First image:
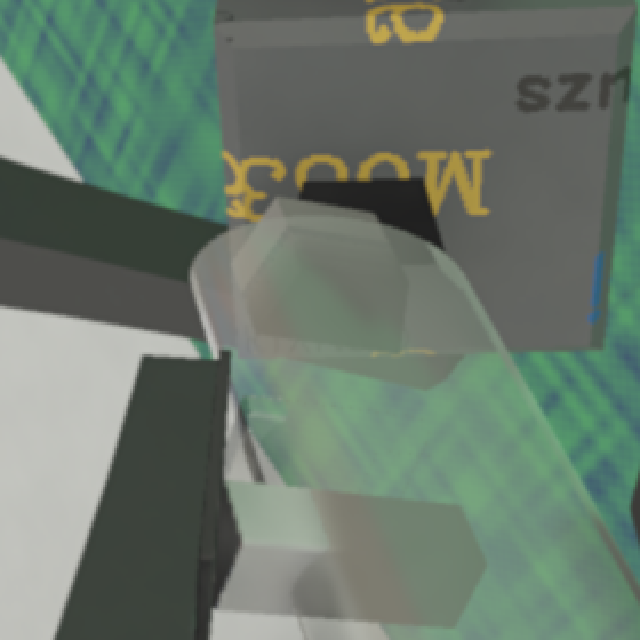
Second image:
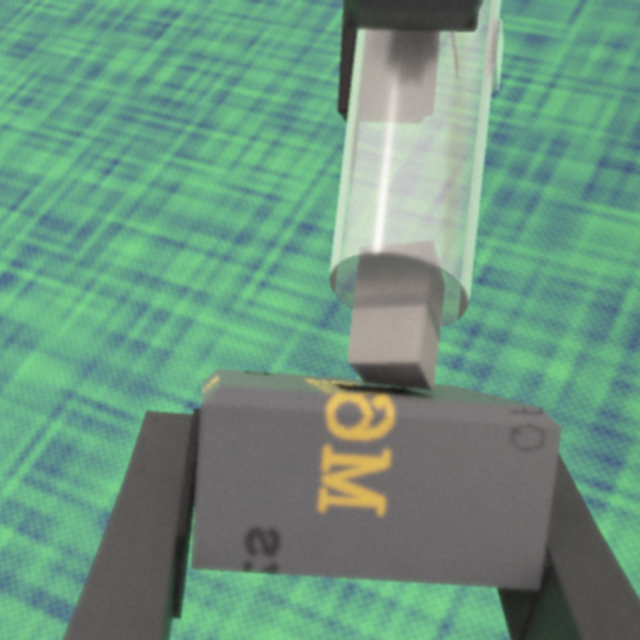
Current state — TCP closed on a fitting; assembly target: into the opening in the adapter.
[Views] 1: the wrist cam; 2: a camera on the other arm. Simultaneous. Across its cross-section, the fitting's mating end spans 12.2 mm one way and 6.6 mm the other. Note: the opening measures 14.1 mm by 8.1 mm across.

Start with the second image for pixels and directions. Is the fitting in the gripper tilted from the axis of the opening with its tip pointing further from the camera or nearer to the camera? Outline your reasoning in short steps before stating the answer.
If it were straight, the fitting would be seen about 88° from end-on
It's seen about 102° from end-on
Its tail end leans 102 - 88 = 14° further from the camera, so its tip points nearer to the camera
=> nearer

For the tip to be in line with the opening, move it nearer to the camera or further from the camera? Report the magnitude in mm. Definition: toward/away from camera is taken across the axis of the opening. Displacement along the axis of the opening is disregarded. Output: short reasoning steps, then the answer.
The second image: tip at (390, 375), opening at (377, 389)
The first image: tip at (311, 238), opening at (363, 223)
Let g be the gap along the axis, d the offset away from the second image's camera, and s the offset to the right in the second image
s ≈ 1.1 mm
In the second image it looks 1.4 mm out along the axis: 1.0 g + 0.06 d = 1.4
In the first image it looks -4.3 mm across the axis (right is positive): 0.98 d - 0.2 s = -4.3
Solving: g = 1.6 mm, d = -4.2 mm
=> further, 4.2 mm

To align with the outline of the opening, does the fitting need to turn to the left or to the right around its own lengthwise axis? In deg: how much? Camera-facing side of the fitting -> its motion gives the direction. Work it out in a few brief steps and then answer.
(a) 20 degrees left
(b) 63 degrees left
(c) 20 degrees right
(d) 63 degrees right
Across its tip, its midline runs from (357, 373) to (425, 377)
Matched to the opening, that would run from (357, 371) to (424, 379)
So it's rolled about 20° to the left
=> c

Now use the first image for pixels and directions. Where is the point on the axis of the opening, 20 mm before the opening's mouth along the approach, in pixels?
(367, 358)

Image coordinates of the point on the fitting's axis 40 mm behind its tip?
(460, 575)

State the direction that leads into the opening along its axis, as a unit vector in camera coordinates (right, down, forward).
[0.04, -0.61, 0.79]

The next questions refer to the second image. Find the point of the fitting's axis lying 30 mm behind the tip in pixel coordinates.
(425, 61)

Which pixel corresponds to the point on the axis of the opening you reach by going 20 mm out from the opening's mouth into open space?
(398, 173)

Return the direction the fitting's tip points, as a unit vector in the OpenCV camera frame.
[-0.12, 0.99, -0.06]

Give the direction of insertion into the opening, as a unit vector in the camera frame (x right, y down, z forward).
[-0.07, 0.98, 0.19]

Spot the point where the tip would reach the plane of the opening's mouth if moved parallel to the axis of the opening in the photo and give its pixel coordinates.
(389, 393)

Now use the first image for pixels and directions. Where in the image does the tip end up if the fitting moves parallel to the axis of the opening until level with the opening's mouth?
(311, 228)

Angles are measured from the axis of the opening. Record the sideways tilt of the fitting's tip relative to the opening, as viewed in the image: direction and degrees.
Left, 14°

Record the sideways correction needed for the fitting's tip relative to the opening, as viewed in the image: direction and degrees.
Right, 14°
